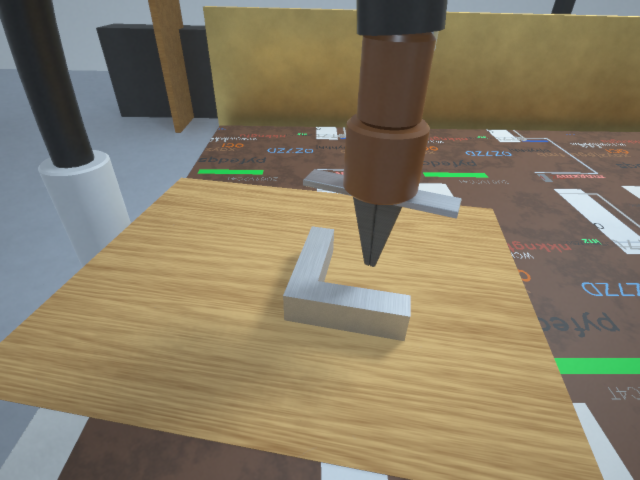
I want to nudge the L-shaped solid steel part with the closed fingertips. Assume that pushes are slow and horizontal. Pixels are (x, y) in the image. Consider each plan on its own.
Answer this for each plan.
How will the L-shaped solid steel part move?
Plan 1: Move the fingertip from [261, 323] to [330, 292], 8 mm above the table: It slides along with almost no turn.
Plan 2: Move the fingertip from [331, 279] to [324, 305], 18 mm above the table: It slides along with almost no turn.
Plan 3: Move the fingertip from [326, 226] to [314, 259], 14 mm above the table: It slides, and turns counterclockwise by about 5° (seen from above).
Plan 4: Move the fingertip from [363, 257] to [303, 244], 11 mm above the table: It slides, and turns counterclockwise by about 25° (seen from above).
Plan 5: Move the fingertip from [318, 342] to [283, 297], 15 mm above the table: It slides, and turns clockwise by about 10° (seen from above).
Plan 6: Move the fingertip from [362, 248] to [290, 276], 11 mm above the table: It slides, and turns counterclockwise by about 35° (seen from above).
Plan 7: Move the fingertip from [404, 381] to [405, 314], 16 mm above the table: It slides, and turns counterclockwise by about 10° (seen from above).
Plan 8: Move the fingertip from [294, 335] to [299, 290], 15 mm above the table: It slides, and turns clockwise by about 20° (seen from above).
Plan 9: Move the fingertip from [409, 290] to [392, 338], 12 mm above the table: It slides, and turns clockwise by about 25° (seen from above).
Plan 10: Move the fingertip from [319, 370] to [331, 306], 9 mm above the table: It slides along with almost no turn.
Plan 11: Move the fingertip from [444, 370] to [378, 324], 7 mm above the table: It slides, and turns counterclockwise by about 10° (seen from above).
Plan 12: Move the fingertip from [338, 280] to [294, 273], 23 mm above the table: It slides along with almost no turn.
